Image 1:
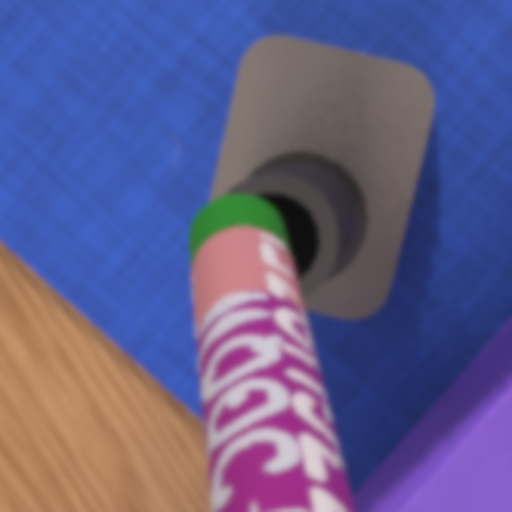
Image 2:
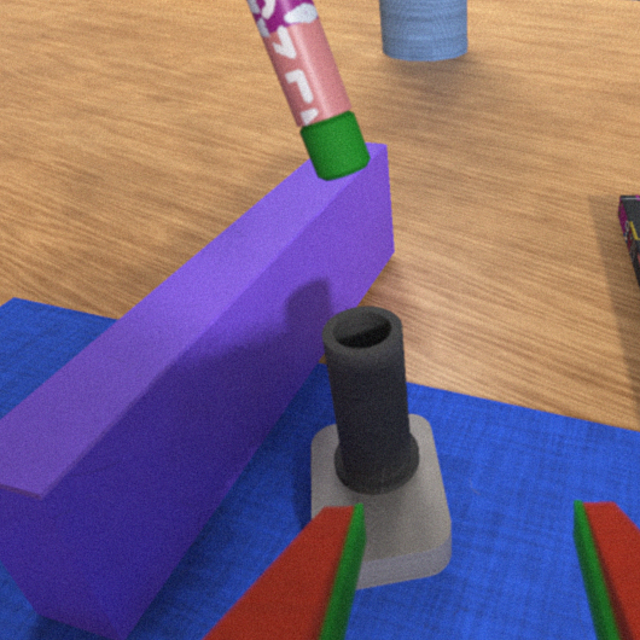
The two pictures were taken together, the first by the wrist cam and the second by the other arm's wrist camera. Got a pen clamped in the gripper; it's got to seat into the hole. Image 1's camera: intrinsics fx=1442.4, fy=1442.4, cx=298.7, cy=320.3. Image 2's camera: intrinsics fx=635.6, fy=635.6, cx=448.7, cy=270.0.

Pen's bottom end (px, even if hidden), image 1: x=236, y=235
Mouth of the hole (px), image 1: x=272, y=240
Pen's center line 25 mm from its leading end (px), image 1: x=253, y=338
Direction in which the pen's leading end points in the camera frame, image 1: [-0.10, -0.43, 0.90]
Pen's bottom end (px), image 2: x=346, y=172
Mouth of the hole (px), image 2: x=362, y=329
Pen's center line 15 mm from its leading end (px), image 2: x=314, y=91
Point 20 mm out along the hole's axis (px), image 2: x=353, y=252
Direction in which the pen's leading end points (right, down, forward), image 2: [0.31, 0.89, 0.35]
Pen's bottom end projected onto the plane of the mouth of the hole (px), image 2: x=365, y=340
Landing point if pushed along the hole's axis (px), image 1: x=276, y=211
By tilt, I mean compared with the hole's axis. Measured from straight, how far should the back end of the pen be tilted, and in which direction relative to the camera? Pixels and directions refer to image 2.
14.6°, toward the camera
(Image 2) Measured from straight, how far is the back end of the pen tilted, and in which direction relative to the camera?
14.6°, away from the camera
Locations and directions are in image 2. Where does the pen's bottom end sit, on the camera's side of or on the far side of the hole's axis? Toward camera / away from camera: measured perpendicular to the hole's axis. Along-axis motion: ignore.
Camera's side
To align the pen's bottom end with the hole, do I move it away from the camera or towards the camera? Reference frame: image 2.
Away
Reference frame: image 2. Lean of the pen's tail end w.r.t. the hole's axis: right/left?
Left
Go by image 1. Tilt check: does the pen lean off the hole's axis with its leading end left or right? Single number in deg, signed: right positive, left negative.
-10.9
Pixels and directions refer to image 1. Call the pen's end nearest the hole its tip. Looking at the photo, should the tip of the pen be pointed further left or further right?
It should be pointed further right.
